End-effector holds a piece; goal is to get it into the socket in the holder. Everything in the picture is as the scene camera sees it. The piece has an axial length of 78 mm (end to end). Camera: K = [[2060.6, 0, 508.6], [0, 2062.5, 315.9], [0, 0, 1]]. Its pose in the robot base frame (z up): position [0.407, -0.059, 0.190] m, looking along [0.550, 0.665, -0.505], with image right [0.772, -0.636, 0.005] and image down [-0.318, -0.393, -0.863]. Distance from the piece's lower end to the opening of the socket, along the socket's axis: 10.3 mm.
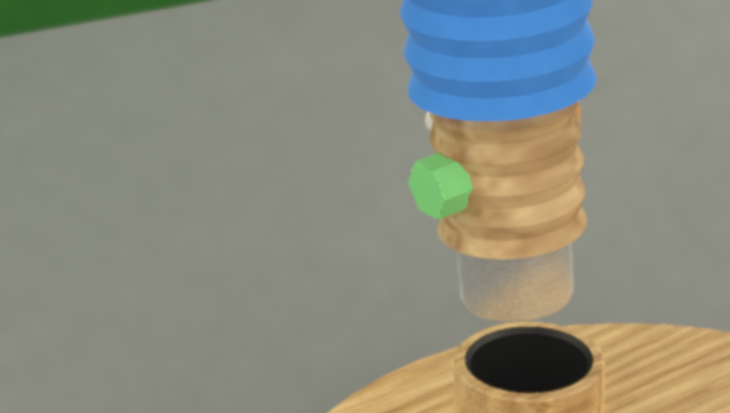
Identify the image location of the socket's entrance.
x=529, y=358

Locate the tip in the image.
x=517, y=295

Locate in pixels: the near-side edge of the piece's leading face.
x=516, y=321

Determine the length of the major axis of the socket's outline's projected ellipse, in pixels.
118

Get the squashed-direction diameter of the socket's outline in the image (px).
62

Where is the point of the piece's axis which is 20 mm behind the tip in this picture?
x=508, y=169

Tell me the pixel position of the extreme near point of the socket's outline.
x=528, y=390

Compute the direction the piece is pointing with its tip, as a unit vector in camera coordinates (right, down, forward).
[0.07, 0.87, 0.48]

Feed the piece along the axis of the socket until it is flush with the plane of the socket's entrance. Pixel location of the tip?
x=516, y=357

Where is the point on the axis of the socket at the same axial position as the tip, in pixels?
x=529, y=297

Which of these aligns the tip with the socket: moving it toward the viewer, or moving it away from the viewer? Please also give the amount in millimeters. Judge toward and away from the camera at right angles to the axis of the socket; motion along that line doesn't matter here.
0.5 mm toward

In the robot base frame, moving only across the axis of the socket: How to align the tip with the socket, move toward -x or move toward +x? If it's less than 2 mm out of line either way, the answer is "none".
none

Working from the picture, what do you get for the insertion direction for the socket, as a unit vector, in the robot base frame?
[0.00, 0.00, -1.00]

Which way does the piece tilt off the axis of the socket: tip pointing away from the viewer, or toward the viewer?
toward

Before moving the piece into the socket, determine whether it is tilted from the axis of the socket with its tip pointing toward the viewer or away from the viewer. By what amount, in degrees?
2° toward

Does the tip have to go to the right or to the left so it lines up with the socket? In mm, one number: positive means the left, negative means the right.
-1.8

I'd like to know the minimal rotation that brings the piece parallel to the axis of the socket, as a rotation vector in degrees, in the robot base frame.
[4, 2, 0]

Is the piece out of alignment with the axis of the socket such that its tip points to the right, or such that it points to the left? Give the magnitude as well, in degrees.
4° right

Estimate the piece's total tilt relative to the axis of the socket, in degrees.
4
